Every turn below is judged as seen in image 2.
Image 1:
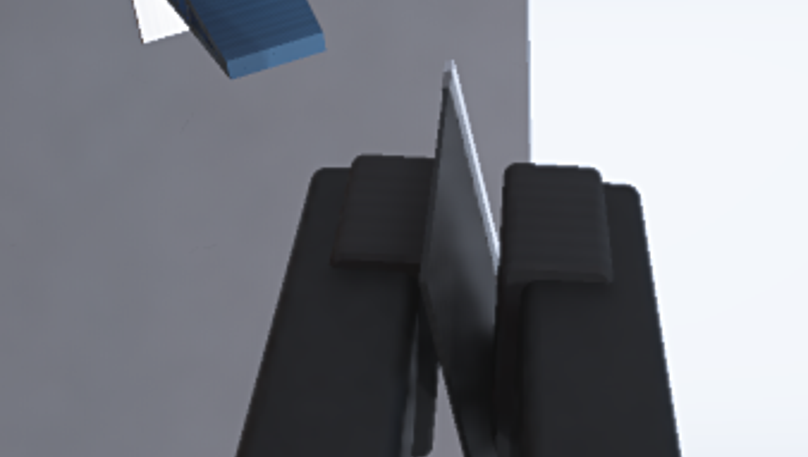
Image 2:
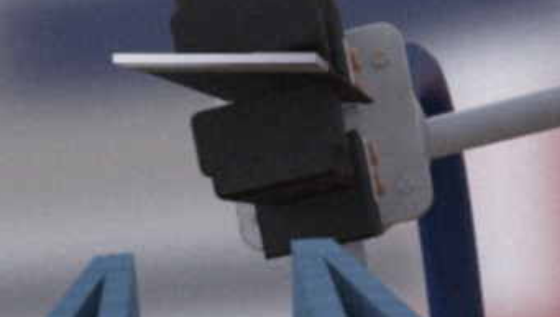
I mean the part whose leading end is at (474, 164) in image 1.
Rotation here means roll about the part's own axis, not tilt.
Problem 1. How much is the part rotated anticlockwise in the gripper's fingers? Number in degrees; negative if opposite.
-16
